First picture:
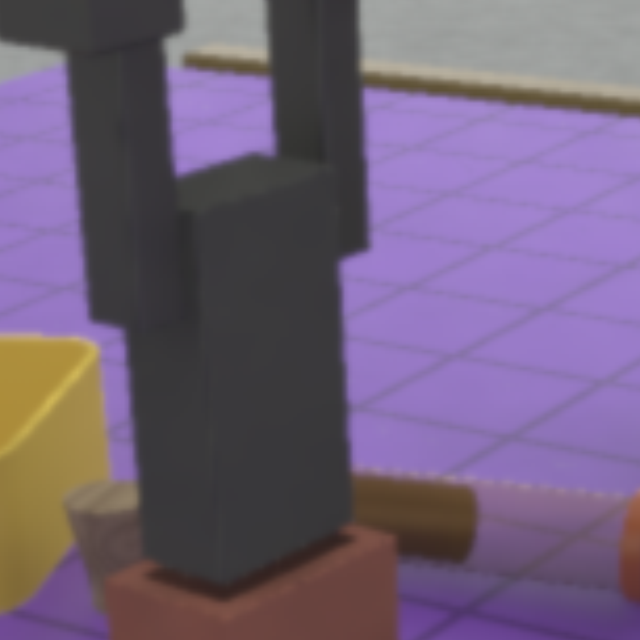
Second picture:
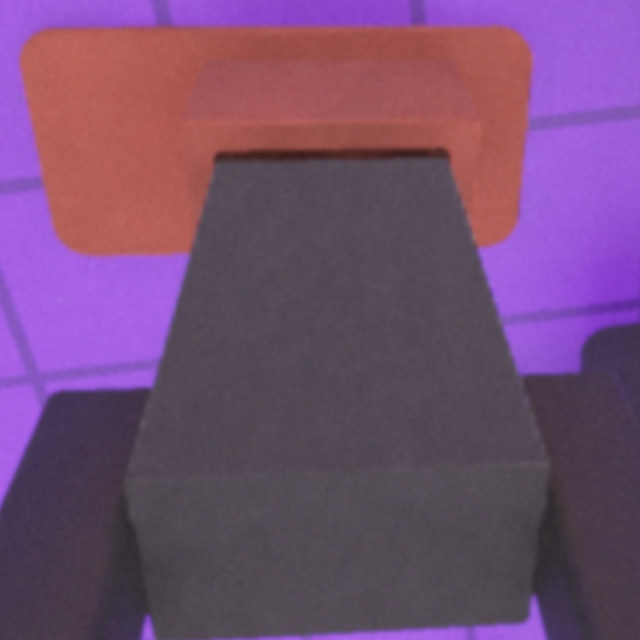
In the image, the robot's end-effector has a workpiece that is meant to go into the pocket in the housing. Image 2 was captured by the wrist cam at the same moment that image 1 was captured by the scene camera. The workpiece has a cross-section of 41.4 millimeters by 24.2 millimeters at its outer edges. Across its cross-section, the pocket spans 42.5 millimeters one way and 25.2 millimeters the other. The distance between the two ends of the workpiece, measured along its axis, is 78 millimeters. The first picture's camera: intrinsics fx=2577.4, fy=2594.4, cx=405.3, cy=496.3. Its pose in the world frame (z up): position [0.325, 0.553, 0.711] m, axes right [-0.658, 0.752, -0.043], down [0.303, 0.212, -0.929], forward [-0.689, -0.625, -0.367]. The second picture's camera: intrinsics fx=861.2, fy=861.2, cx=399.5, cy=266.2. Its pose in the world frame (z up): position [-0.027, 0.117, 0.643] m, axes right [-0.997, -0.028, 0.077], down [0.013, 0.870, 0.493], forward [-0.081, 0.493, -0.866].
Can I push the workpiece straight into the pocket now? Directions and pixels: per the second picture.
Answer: Yes. It's lined up and straight, so push it straight in.
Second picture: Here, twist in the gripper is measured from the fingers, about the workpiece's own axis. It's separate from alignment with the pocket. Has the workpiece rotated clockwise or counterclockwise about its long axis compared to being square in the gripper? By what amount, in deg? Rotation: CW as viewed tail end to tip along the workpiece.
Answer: 0 degrees
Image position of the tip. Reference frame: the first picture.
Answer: (250, 540)
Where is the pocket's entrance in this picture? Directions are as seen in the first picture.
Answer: (251, 556)
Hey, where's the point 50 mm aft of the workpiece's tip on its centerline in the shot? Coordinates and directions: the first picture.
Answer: (234, 315)
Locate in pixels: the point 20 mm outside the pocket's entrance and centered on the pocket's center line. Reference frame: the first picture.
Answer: (245, 468)
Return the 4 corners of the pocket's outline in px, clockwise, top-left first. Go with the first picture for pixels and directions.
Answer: (138, 576), (276, 513), (361, 538), (224, 604)
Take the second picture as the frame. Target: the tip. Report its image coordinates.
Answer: (334, 221)
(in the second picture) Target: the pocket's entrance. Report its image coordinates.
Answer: (334, 212)
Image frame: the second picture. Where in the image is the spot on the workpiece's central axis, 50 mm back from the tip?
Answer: (338, 391)
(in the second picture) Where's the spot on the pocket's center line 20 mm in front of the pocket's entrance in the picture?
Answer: (335, 265)
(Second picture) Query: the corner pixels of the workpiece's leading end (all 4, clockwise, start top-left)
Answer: (213, 161), (450, 157), (444, 275), (225, 281)
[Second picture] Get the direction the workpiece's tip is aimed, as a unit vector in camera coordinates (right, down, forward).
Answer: [-0.08, -0.49, 0.87]
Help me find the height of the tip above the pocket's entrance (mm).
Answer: 3.6 mm
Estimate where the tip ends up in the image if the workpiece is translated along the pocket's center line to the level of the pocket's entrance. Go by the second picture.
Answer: (334, 212)
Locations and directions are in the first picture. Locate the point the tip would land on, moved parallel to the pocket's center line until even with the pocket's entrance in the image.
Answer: (251, 556)
